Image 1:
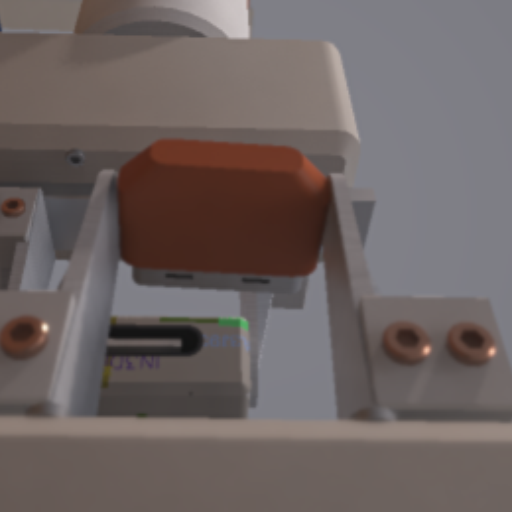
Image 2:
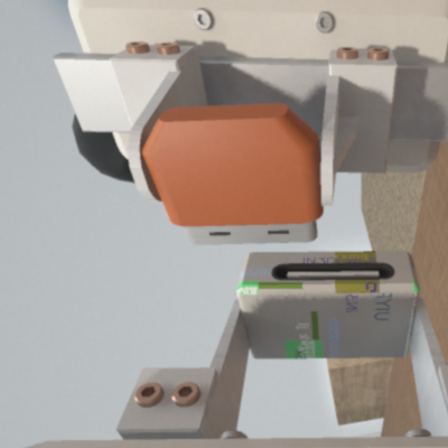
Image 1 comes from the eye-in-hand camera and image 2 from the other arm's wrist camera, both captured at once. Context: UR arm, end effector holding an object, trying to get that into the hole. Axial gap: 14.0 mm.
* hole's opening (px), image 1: [116, 340]
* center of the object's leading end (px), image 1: [216, 280]
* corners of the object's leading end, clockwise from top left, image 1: [134, 266], [298, 275], [300, 295], [131, 286]
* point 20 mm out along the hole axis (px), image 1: [108, 274]
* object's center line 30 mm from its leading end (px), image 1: [227, 155]
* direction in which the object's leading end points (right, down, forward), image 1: [-0.08, 0.76, 0.65]
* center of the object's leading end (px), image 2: [253, 237]
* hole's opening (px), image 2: [333, 271]
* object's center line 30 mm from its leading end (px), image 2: [223, 113]
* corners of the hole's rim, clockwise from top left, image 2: [276, 265], [389, 264], [391, 277], [274, 278]
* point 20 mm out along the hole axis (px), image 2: [332, 207]
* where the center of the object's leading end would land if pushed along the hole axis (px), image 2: [261, 280]
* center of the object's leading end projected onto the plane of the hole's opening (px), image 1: [215, 325]
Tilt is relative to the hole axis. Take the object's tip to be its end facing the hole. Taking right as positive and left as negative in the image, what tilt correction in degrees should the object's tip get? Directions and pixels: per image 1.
2°
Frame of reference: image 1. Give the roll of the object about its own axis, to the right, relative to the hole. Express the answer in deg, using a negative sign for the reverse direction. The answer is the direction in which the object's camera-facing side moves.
-2
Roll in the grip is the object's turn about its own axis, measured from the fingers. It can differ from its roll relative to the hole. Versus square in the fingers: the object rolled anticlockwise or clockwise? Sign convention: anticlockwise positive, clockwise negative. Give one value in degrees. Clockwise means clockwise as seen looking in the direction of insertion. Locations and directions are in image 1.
0
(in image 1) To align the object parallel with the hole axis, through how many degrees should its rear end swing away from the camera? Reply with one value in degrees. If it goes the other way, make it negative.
-3
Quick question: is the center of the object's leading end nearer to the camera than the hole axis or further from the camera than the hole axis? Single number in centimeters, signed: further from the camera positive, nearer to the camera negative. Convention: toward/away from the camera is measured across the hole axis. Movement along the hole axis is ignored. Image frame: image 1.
0.22
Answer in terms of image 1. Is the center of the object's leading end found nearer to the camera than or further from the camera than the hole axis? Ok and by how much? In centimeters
further, 0.22 cm
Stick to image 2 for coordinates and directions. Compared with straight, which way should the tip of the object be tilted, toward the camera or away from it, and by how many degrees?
Toward the camera, 3°
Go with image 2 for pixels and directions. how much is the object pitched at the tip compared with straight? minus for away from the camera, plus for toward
-3°
